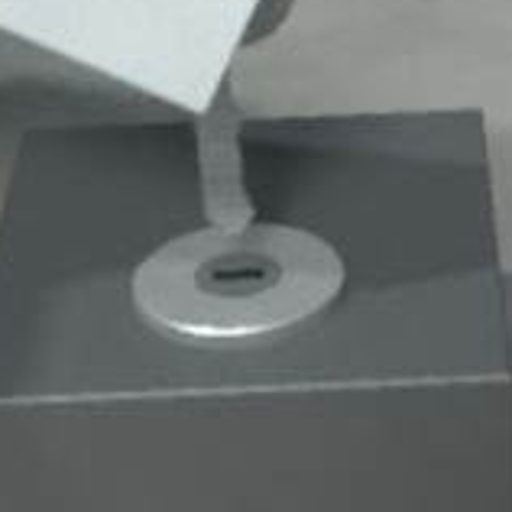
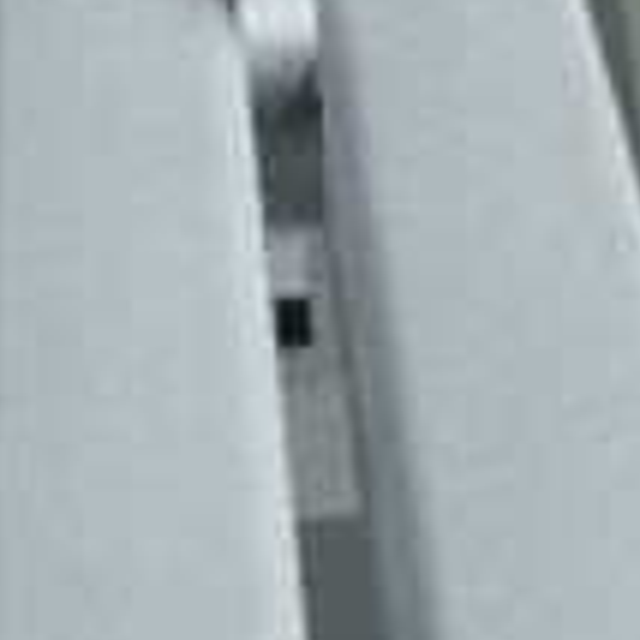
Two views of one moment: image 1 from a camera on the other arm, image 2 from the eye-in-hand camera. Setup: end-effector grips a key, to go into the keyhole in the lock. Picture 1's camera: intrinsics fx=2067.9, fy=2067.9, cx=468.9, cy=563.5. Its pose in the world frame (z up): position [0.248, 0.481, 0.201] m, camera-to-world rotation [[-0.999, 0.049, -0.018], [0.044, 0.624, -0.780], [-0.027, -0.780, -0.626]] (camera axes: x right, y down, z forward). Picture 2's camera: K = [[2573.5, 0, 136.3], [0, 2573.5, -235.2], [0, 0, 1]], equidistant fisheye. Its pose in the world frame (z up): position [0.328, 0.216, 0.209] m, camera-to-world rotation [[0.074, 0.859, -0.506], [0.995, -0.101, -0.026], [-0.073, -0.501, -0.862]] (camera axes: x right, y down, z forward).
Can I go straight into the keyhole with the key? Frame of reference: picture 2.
Yes. It's lined up and straight, so slide it straight in.

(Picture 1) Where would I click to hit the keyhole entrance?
[238, 274]

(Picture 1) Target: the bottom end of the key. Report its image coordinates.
[233, 230]

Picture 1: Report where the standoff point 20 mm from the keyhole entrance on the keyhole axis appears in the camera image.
[224, 150]

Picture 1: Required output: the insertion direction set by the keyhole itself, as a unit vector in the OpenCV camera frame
[0.03, 0.78, 0.63]

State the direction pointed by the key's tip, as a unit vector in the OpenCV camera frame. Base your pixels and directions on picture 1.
[0.02, 0.78, 0.63]

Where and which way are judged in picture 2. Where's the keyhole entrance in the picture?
[287, 294]

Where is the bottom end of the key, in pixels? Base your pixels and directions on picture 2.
[284, 258]

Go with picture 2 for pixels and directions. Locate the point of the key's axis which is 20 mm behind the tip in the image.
[277, 139]

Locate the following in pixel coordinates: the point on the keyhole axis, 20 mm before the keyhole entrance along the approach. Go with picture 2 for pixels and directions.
[281, 188]

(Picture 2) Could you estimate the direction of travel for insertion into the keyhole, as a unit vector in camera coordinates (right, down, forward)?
[0.07, 0.50, 0.86]

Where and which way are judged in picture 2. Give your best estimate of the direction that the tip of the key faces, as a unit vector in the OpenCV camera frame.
[0.07, 0.51, 0.86]

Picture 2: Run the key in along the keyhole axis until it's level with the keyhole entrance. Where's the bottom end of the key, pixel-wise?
[286, 295]

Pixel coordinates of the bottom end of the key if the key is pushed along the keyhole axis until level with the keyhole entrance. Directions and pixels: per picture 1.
[238, 274]
